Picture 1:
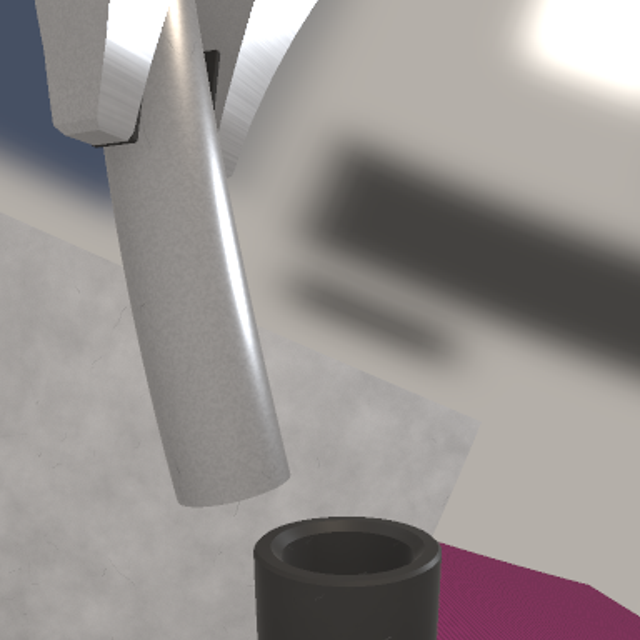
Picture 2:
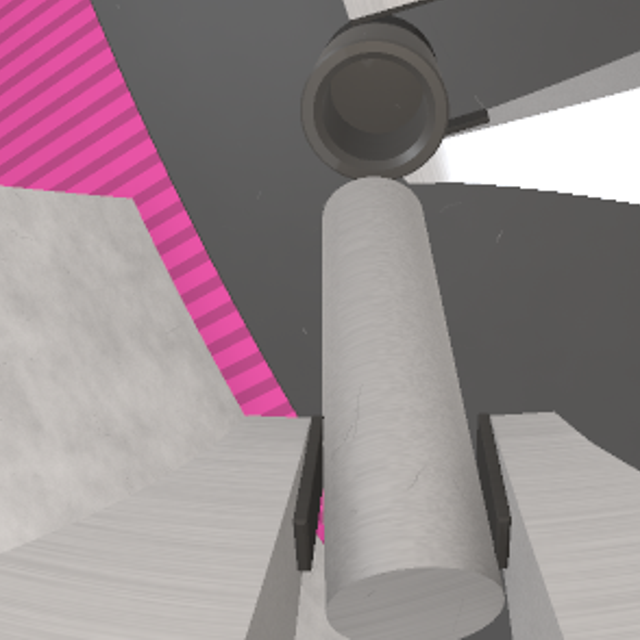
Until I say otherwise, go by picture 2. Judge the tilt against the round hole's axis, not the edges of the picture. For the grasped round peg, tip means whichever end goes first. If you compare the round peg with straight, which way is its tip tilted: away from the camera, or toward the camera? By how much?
Toward the camera, 11.2 degrees
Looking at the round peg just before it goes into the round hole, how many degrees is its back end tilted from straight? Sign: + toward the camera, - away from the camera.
-11.2°
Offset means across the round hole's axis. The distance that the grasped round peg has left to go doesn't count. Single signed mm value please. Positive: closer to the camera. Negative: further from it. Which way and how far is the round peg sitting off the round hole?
-13.7
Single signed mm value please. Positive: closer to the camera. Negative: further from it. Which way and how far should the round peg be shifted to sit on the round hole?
13.7
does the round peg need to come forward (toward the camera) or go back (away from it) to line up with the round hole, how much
forward, 13.7 mm
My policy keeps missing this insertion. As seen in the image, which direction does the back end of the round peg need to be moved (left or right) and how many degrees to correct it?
Left, 5.3 degrees
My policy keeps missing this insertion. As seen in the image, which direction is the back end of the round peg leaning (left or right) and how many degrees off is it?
Right, 5.3 degrees
